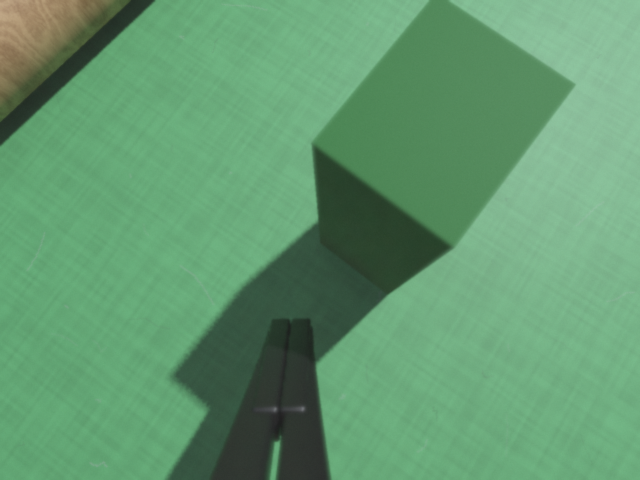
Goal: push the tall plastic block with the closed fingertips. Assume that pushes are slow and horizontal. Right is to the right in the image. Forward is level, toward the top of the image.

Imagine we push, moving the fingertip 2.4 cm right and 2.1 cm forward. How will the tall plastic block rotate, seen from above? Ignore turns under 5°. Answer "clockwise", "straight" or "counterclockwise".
counterclockwise

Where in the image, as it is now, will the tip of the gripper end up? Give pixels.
(377, 254)

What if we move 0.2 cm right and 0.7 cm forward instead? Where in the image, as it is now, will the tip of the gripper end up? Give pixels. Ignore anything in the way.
(299, 306)

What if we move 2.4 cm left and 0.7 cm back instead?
(204, 357)

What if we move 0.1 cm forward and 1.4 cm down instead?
(295, 329)
